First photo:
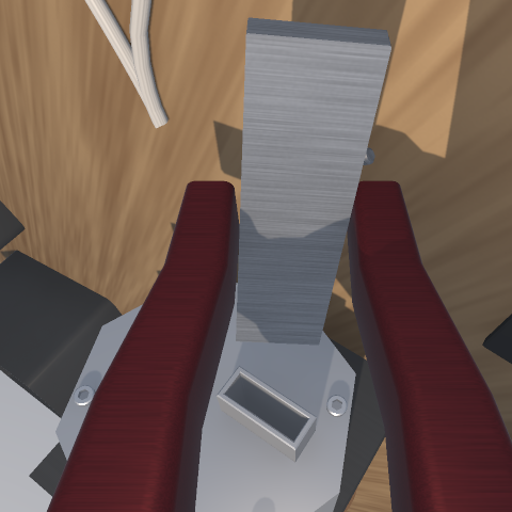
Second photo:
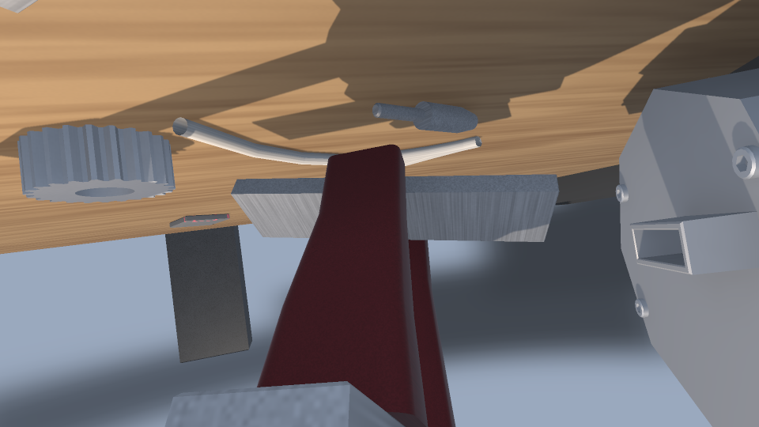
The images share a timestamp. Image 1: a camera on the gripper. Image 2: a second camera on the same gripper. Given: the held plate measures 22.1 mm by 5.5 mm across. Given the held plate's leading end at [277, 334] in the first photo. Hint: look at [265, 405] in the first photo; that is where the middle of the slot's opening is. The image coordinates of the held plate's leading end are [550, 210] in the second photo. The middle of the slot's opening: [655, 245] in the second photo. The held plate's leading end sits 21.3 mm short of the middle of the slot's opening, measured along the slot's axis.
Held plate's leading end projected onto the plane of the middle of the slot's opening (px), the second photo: [640, 197]
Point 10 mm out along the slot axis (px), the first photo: [264, 393]
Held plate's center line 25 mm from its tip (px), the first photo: [285, 276]
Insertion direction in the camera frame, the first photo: [0.00, 0.58, 0.81]
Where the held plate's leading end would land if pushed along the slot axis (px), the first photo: [279, 365]

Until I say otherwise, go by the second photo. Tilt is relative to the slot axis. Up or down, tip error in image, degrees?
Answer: Down 9°

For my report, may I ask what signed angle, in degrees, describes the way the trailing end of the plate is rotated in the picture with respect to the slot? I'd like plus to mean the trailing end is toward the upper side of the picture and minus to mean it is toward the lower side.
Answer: +9°
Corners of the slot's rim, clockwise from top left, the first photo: [240, 372], [308, 418], [293, 441], [224, 393]

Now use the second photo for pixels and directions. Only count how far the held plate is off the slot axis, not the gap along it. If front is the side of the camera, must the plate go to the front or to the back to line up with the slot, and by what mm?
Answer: To the front, 3.2 mm.

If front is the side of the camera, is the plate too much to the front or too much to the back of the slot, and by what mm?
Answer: Too much to the back, 3.2 mm.
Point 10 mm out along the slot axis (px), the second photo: [609, 251]

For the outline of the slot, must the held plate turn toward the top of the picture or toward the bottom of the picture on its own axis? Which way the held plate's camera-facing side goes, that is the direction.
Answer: Down
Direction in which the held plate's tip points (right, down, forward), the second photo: [0.98, 0.01, -0.20]

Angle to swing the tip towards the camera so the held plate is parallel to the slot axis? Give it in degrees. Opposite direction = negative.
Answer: 1
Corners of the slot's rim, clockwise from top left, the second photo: [632, 229], [677, 229], [684, 266], [637, 258]

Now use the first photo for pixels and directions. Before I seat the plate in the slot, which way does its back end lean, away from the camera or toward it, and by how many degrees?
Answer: Away from the camera, by 7 degrees.
